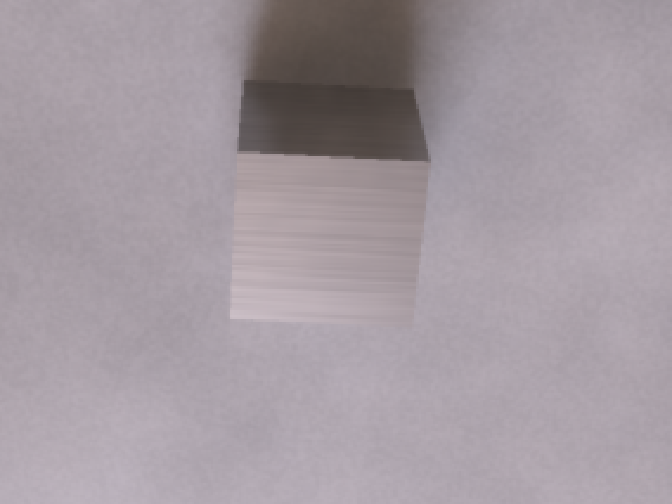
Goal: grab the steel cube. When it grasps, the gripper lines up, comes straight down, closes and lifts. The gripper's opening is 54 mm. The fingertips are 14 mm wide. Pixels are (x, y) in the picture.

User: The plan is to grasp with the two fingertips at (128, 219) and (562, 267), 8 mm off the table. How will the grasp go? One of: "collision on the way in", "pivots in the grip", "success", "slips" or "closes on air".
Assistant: success
